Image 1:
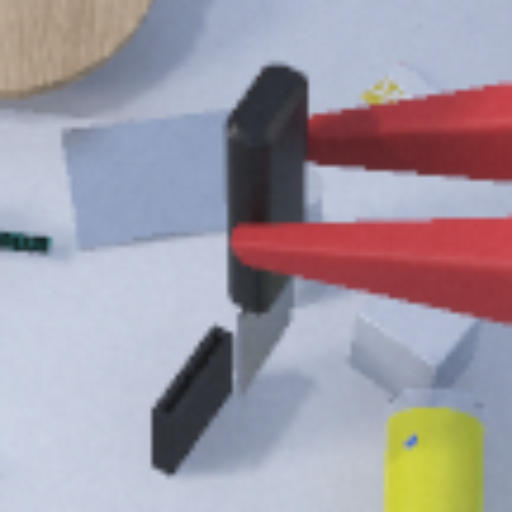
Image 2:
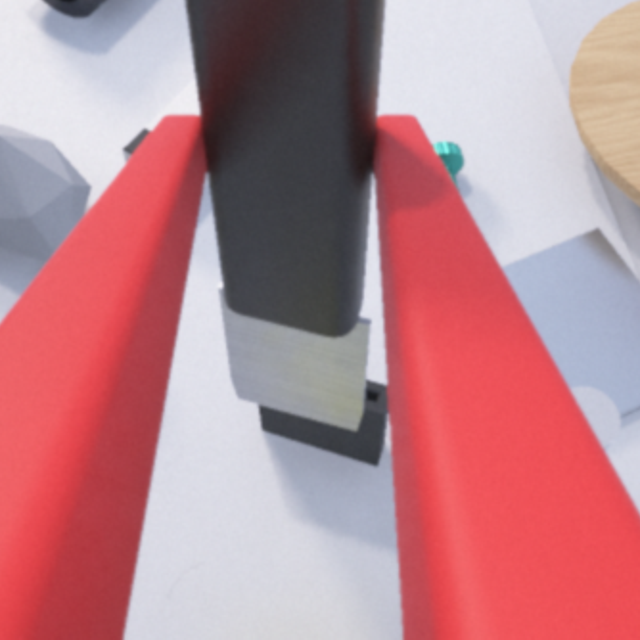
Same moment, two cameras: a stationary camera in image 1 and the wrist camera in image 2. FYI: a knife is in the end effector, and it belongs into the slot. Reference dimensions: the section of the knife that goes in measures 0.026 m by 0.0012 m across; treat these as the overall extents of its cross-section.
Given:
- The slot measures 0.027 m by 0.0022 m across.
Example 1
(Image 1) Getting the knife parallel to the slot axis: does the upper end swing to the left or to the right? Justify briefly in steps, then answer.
Tip at (265, 359)
50 mm back along its center line: (266, 257)
If it were straight, that would be at (274, 262)
The difference has a component of 8.4 px to the left
At about 4.24 px/mm, that's 8.4 / 4.24 = 2.0 mm
Its upper end leans asin(2.0 / 50) = 2° that way, so its tip points to the right
Answer: right
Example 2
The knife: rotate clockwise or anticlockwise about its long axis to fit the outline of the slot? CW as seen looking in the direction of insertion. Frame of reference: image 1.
clockwise
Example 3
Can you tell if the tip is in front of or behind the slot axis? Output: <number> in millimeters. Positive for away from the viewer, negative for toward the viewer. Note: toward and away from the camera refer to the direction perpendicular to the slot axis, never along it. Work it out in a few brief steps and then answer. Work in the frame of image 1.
Image 1: tip at (265, 359), slot at (193, 373)
Image 2: tip at (297, 413), slot at (322, 380)
Let g be the gap along the axis, d the offset away from image 1's camera, and s the offset to the right in image 1
s ≈ 18.5 mm
In image 1 it looks 4.5 mm out along the axis: 0.45 g + 0.89 d - 0.03 s = 4.5
In image 2 it looks -5.0 mm across the axis (right is positive): 0.98 d + 0.18 s = -5.0
Solving: g = 28.0 mm, d = -8.5 mm
Answer: -8.5
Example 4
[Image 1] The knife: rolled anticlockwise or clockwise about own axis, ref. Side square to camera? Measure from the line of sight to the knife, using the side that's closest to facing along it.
clockwise
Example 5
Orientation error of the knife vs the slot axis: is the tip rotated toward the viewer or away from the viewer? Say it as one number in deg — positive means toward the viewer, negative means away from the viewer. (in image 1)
1
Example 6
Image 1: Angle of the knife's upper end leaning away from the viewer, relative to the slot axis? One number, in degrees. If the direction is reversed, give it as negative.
1
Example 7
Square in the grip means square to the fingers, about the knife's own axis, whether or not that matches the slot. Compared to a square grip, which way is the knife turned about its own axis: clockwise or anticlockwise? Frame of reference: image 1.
clockwise
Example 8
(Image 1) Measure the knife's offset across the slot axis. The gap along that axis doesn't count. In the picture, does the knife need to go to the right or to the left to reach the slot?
It needs to go to the left.
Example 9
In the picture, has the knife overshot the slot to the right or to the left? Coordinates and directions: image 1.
It has overshot to the right.
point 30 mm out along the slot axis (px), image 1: (195, 320)
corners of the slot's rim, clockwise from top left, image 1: (217, 334), (224, 338), (169, 414), (162, 409)
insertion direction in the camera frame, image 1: [0.04, 0.57, 0.82]
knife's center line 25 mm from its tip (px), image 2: (295, 350)
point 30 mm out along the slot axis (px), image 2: (321, 318)
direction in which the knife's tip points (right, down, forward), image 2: [-0.01, 0.67, 0.74]
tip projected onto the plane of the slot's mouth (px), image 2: (300, 464)
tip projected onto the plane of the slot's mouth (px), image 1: (261, 407)
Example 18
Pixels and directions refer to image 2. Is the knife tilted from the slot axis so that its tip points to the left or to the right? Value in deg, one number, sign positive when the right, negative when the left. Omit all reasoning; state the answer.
-1
